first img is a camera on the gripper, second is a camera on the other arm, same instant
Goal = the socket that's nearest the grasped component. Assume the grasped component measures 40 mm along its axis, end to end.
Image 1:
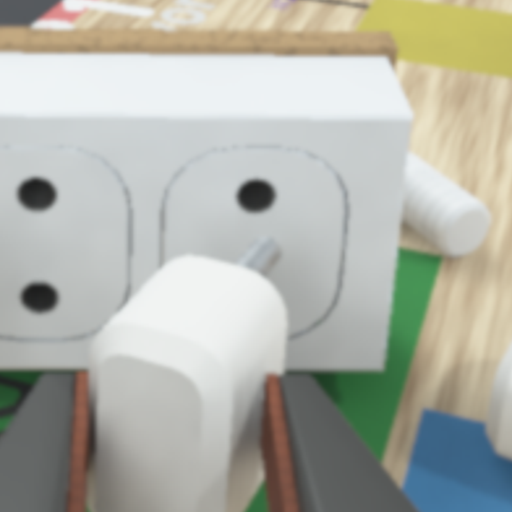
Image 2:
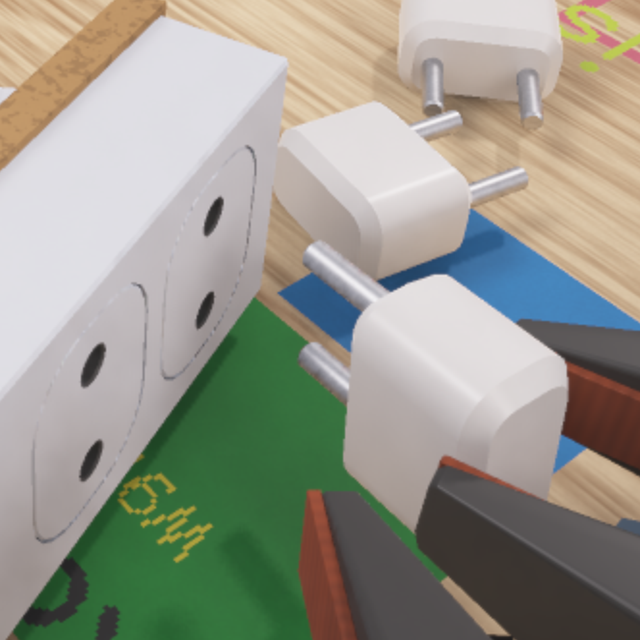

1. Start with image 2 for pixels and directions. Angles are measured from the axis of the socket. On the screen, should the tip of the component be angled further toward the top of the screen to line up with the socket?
No
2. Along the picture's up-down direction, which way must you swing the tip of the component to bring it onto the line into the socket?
Downward
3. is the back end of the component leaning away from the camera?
no
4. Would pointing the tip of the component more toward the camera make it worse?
No
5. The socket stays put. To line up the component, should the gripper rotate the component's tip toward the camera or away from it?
Rotate the tip 22° toward the camera.
